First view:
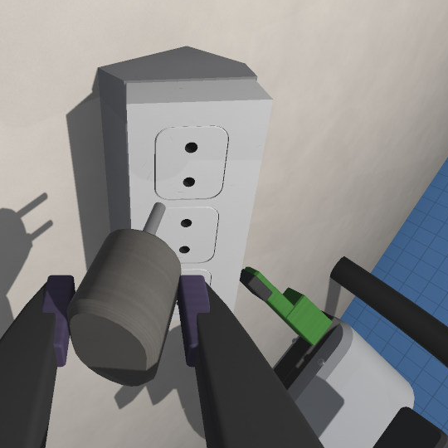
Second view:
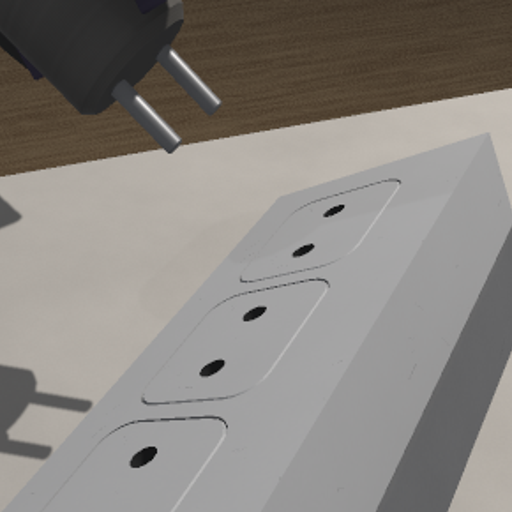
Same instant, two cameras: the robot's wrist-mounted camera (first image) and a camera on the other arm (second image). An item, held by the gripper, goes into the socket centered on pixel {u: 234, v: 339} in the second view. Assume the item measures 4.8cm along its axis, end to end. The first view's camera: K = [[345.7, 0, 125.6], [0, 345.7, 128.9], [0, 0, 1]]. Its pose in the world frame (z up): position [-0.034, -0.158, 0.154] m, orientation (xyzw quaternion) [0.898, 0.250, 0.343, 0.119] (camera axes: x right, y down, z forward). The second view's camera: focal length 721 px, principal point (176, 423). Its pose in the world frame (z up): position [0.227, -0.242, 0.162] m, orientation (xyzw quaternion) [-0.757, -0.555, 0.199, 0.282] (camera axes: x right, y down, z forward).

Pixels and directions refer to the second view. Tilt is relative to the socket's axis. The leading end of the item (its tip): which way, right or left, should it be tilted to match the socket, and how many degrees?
Left, 17°
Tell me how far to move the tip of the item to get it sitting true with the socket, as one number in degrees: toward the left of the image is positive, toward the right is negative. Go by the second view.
17°
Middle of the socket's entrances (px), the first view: (185, 236)
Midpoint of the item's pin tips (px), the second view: (197, 128)
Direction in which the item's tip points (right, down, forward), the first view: [0.36, -0.48, 0.80]
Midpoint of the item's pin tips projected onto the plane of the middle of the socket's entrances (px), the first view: (153, 172)
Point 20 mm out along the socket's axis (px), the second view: (188, 256)
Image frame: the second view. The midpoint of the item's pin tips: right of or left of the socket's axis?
Right
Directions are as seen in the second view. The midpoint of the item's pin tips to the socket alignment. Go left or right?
Left
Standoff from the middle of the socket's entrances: 33.2 mm
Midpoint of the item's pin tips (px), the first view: (159, 224)
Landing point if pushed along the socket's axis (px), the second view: (257, 251)
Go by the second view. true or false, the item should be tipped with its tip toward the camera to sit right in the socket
false
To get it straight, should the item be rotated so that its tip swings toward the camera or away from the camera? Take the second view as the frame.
Away from the camera
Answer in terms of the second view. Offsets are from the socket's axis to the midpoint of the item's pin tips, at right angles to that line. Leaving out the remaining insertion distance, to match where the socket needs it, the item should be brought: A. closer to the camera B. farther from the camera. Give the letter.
A
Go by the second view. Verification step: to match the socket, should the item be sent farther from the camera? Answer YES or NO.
NO
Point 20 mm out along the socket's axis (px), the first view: (191, 269)
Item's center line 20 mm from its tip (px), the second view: (134, 62)
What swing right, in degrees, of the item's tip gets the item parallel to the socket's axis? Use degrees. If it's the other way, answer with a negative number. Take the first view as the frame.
-21
